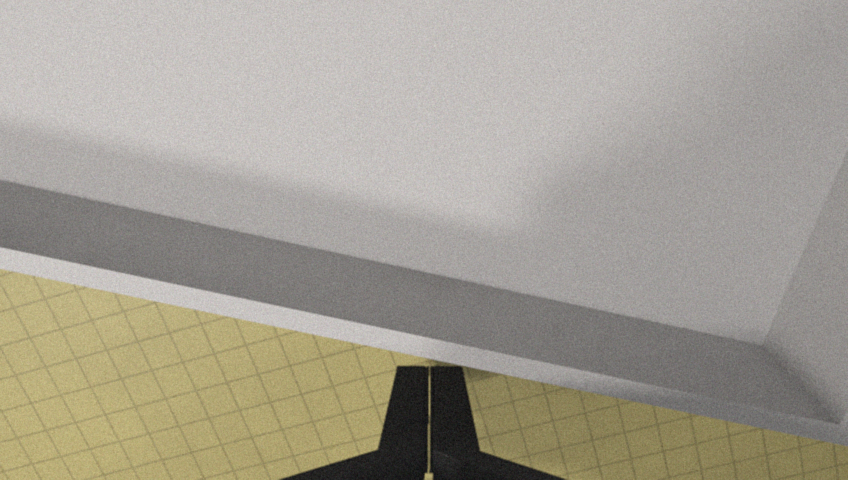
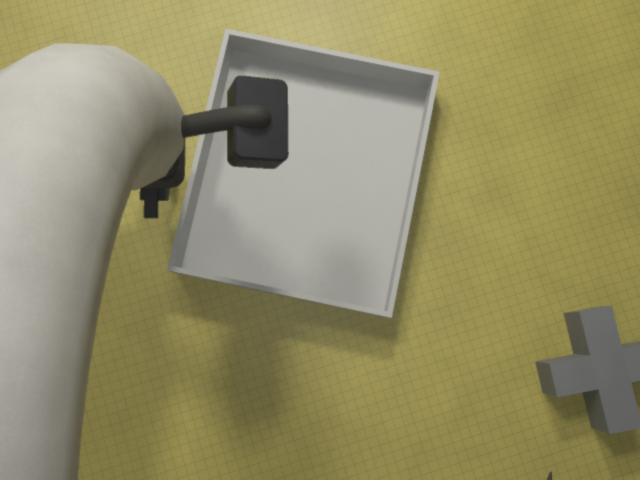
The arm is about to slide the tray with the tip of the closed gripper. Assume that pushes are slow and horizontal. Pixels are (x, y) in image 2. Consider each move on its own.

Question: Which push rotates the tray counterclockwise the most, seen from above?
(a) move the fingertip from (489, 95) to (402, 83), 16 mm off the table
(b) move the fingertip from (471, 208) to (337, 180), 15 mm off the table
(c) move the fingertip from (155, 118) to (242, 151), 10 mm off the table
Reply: (a)

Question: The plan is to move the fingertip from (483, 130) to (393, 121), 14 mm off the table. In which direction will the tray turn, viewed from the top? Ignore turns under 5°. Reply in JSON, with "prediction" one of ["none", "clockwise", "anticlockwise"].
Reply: {"prediction": "anticlockwise"}

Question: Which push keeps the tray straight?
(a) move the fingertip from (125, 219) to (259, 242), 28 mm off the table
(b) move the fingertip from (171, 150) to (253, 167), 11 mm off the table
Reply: (b)

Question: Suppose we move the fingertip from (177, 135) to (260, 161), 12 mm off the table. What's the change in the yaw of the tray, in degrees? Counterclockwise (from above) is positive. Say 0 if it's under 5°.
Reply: 0

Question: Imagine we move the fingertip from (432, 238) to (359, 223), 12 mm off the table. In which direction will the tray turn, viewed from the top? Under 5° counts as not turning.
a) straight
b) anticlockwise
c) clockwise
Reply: c

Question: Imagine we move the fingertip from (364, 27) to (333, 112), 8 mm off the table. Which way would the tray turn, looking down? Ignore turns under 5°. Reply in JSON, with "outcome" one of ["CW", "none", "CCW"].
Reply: {"outcome": "none"}

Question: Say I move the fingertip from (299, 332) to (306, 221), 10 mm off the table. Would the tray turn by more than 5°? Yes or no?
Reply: No
